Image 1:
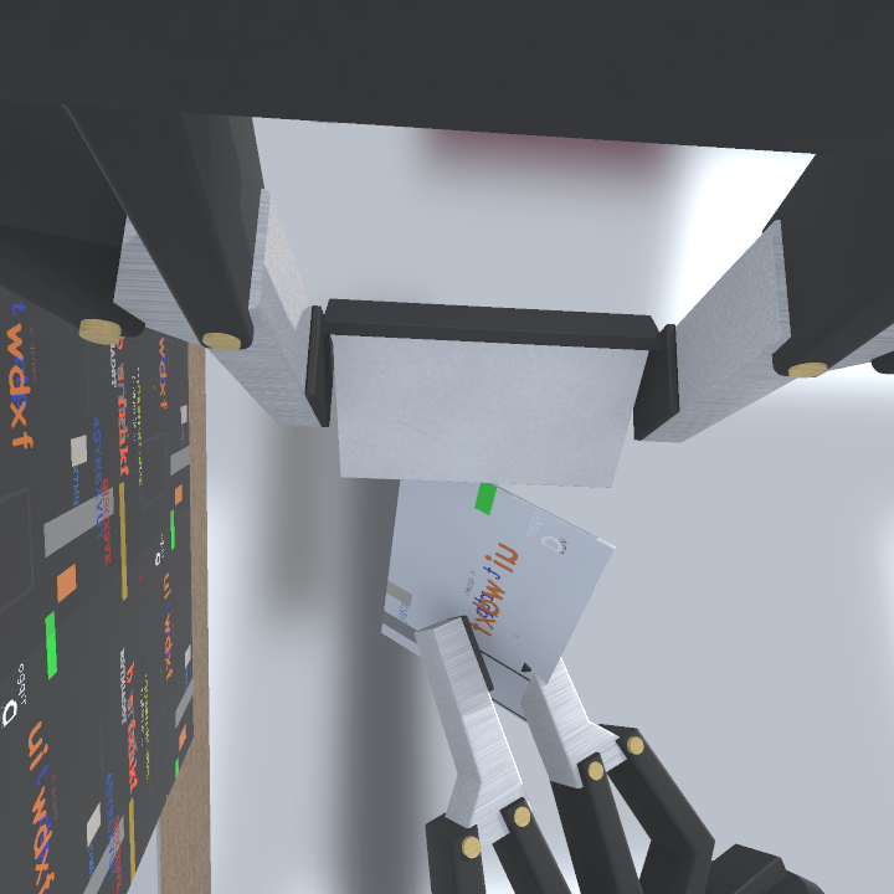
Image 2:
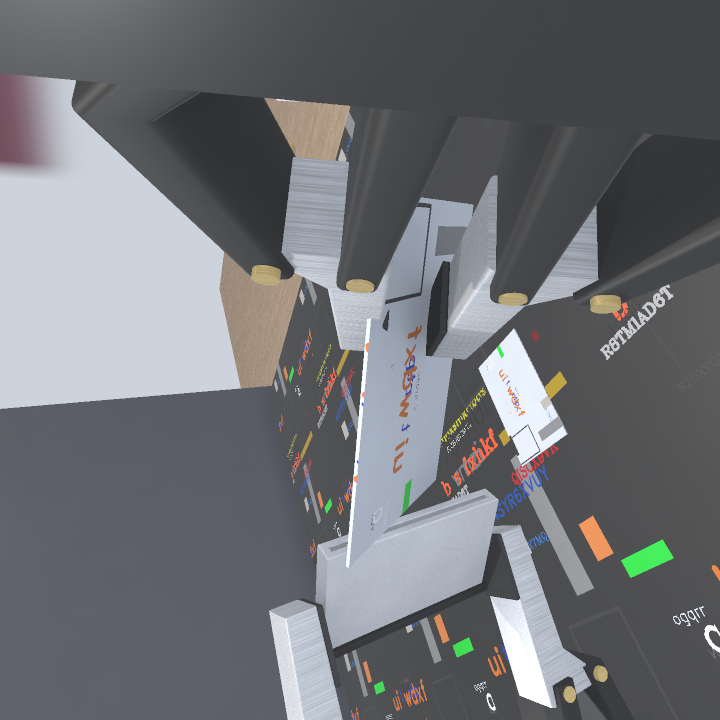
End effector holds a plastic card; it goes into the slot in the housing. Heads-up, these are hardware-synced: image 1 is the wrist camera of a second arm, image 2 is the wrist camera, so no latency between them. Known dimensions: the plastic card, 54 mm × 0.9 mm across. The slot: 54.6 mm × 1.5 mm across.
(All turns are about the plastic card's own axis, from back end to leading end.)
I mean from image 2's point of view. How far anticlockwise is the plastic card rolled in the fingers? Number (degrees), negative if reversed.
-30
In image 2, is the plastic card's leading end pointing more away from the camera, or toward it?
Away
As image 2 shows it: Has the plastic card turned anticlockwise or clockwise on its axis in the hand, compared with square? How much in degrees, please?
Clockwise, 30°
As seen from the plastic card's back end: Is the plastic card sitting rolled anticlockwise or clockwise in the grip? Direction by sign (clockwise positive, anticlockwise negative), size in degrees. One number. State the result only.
30
